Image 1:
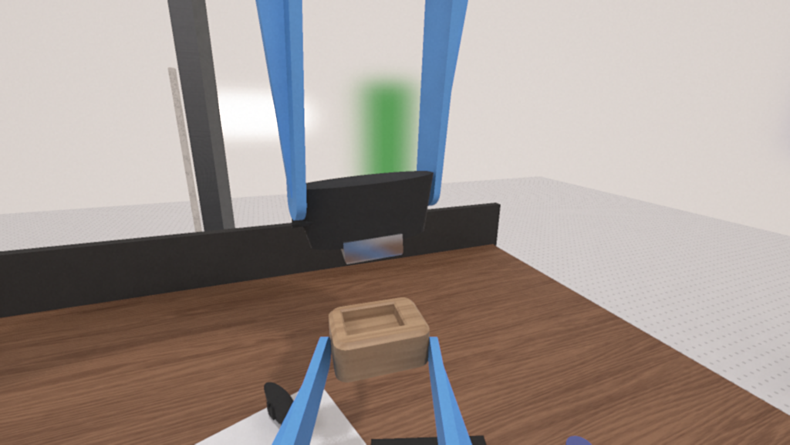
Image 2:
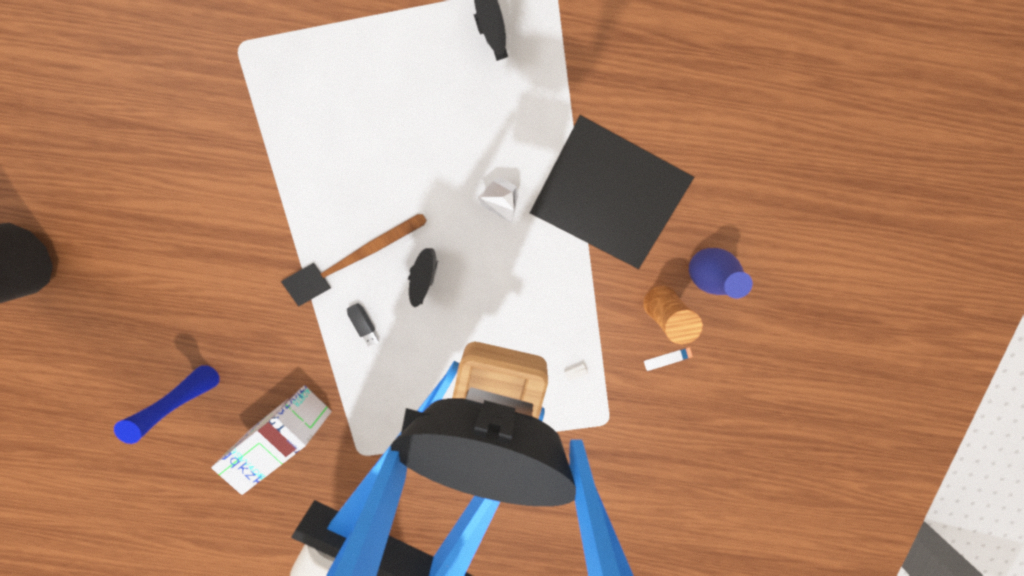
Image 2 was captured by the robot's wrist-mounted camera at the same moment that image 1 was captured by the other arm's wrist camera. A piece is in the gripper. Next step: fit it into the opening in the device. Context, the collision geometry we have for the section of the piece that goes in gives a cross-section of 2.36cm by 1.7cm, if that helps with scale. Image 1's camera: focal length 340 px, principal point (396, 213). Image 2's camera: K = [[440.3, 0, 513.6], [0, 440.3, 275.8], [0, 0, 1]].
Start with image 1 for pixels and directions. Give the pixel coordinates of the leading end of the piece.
(370, 251)
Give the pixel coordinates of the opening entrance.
(372, 317)
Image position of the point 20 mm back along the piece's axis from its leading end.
(366, 206)
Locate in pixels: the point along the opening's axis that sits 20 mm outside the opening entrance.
(371, 274)
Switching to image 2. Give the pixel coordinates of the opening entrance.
(495, 391)
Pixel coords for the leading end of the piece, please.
(496, 414)
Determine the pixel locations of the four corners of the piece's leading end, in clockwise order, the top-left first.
(472, 387), (531, 403), (521, 440), (463, 425)
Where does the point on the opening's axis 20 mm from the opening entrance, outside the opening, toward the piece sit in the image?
(491, 418)
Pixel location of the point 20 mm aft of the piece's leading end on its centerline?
(488, 448)
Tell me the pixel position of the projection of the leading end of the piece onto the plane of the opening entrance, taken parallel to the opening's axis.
(501, 378)
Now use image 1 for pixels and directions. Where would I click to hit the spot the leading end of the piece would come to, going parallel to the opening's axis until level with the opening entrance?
(371, 308)
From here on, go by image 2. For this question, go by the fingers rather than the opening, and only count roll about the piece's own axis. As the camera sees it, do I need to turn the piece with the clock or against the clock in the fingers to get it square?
against
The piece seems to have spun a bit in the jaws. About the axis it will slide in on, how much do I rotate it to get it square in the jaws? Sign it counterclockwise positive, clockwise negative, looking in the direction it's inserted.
14°
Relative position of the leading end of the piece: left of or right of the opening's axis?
right
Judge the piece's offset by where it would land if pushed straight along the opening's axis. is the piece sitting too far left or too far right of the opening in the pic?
too far right
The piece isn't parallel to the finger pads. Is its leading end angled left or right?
right
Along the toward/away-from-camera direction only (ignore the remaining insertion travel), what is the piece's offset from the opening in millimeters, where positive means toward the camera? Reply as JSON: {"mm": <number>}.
{"mm": 6.6}
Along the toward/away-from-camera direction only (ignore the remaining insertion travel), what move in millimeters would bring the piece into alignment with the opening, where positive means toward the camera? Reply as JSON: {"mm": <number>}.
{"mm": -6.6}
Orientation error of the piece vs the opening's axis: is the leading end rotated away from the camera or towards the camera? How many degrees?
0 degrees
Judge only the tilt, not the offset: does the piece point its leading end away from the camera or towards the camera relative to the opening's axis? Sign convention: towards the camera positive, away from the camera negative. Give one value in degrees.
0
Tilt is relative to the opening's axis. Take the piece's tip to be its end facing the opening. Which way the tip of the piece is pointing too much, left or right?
It points too much to the right.
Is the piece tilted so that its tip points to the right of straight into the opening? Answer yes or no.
yes
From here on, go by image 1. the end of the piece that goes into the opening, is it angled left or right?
right
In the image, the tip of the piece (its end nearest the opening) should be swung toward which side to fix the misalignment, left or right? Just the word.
left
